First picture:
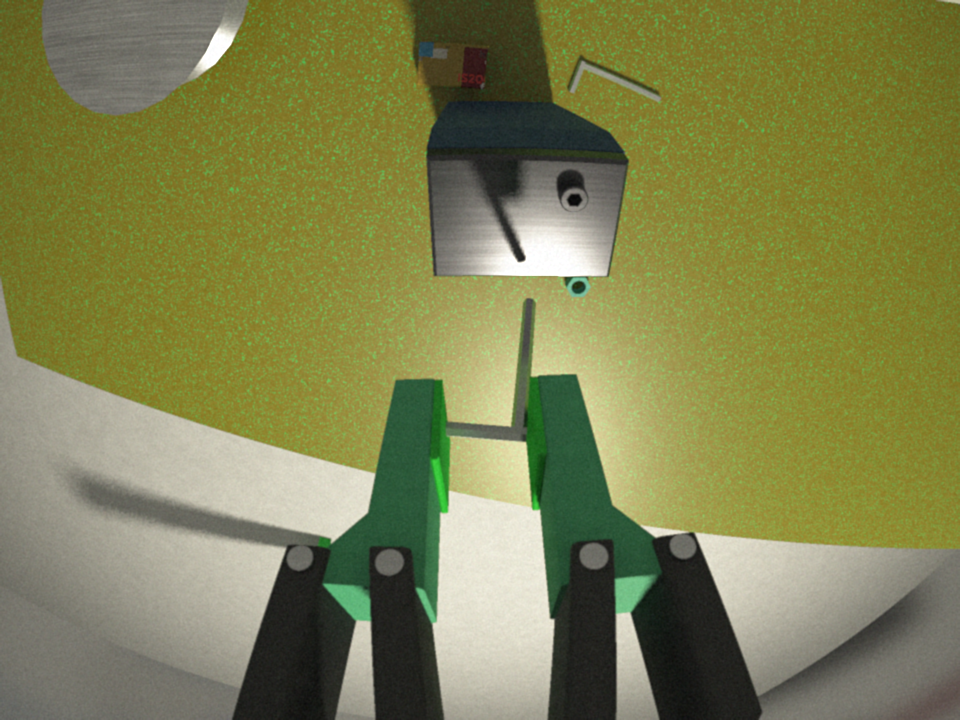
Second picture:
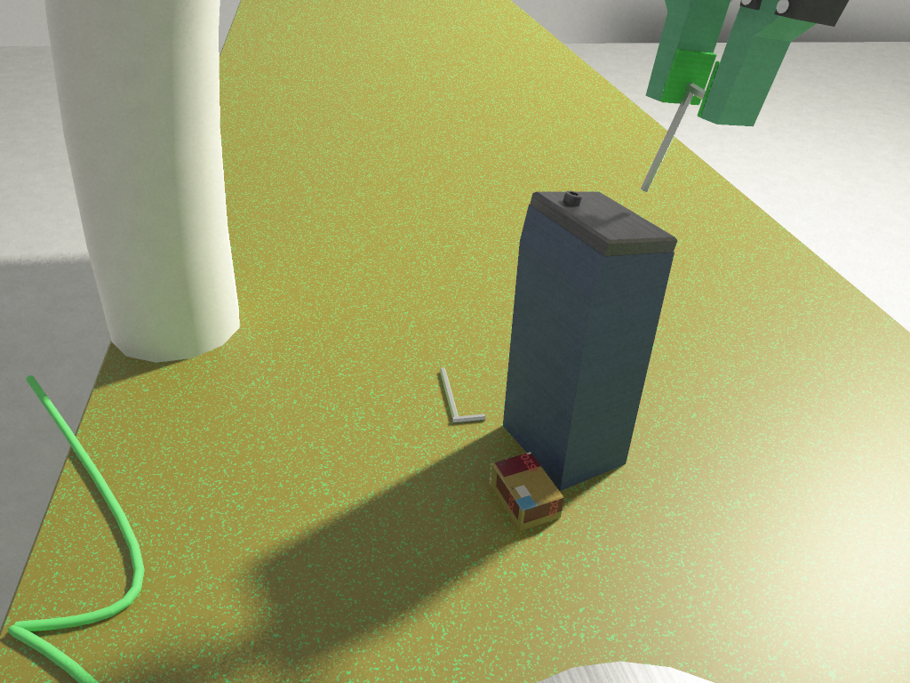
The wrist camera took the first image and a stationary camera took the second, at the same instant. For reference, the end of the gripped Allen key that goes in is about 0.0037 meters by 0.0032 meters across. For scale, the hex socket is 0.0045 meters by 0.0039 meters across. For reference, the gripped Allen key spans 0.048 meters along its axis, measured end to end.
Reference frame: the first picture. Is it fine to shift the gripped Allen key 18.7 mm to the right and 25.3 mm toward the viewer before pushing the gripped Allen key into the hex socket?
Not yet. Swing the gripped Allen key's rear end 8° to the right, pivoting on its tip. Then make that move, and slide it straight in.

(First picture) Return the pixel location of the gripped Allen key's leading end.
(529, 302)

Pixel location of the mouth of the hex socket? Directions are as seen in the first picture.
(574, 200)

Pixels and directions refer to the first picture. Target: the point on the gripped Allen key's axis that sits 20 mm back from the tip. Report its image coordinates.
(525, 351)

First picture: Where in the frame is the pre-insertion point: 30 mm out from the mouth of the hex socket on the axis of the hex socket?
(598, 262)

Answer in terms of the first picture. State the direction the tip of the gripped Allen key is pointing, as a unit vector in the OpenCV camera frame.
[0.12, -0.71, 0.69]

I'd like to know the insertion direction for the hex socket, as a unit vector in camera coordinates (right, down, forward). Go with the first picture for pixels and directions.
[-0.01, -0.70, 0.72]

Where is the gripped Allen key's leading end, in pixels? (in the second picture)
(644, 190)

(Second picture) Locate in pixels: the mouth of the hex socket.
(573, 193)

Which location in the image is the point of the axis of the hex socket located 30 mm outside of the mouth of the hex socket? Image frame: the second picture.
(593, 124)

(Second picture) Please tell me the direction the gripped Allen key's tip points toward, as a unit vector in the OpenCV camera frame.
[-0.28, 0.78, 0.57]

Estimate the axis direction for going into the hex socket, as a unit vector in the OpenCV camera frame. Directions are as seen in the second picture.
[-0.19, 0.85, 0.49]

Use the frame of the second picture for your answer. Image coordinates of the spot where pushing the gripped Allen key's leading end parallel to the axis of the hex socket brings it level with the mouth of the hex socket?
(640, 202)

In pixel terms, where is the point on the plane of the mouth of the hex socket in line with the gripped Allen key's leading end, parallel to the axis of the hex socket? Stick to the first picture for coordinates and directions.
(527, 290)

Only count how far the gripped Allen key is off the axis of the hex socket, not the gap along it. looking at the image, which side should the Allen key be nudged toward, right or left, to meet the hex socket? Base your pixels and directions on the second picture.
left

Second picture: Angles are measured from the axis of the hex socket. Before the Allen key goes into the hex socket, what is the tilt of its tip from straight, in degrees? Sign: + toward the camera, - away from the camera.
-4°
